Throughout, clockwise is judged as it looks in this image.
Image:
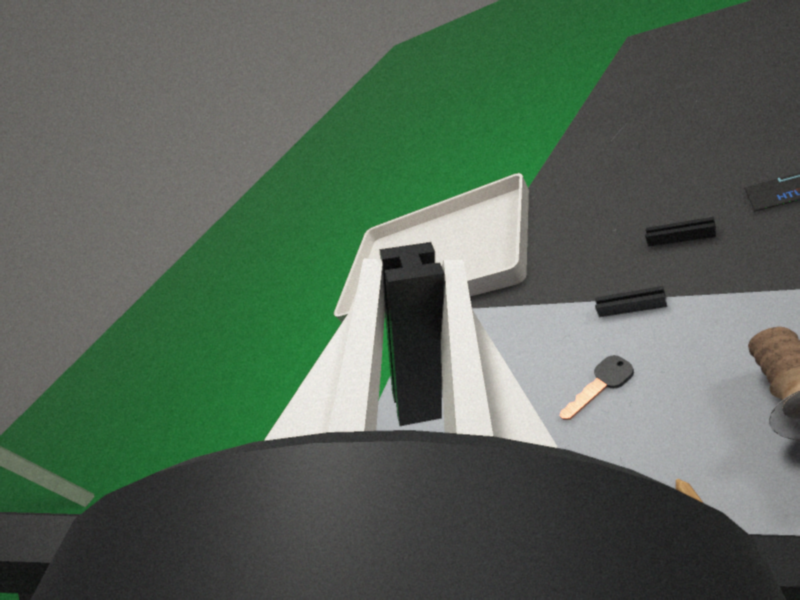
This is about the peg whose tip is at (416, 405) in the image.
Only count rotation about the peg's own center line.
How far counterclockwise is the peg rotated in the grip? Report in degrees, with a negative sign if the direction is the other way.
12.5
